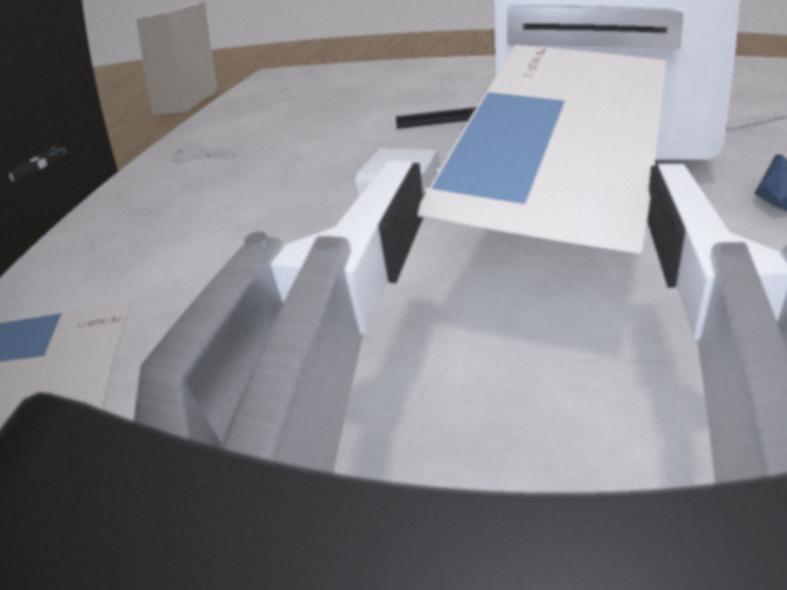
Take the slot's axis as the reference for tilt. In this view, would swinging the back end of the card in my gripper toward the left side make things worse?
Yes
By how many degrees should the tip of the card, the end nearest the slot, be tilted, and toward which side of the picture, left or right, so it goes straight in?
13° to the left
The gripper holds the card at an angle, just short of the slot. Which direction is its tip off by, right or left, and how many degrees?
Right, 13 degrees
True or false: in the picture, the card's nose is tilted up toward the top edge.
True
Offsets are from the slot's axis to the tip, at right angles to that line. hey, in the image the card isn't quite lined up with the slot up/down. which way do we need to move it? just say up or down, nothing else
up
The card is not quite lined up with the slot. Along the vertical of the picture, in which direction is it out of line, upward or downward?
Downward
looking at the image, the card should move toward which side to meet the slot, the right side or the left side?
the right side
